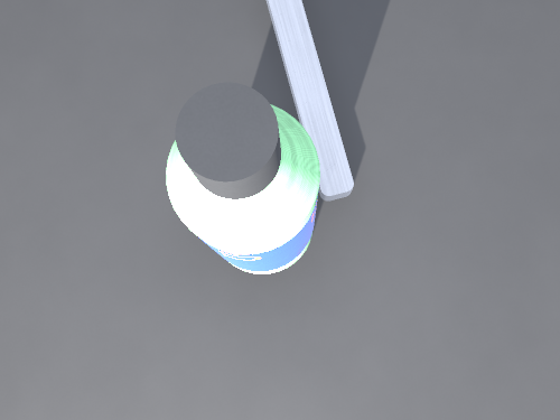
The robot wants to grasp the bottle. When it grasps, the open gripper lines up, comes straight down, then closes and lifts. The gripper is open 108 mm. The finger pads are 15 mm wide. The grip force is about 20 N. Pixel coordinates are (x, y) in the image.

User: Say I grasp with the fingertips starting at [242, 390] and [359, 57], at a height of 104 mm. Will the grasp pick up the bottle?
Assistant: No
